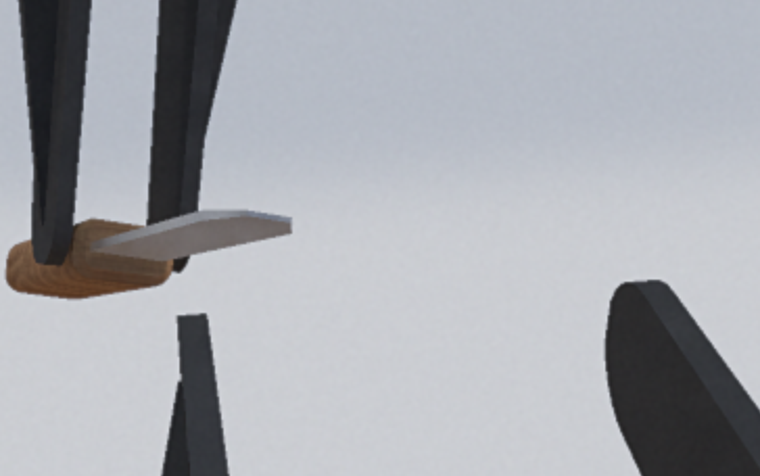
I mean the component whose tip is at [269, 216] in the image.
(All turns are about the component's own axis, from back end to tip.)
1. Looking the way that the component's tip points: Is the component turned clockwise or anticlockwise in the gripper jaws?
Anticlockwise
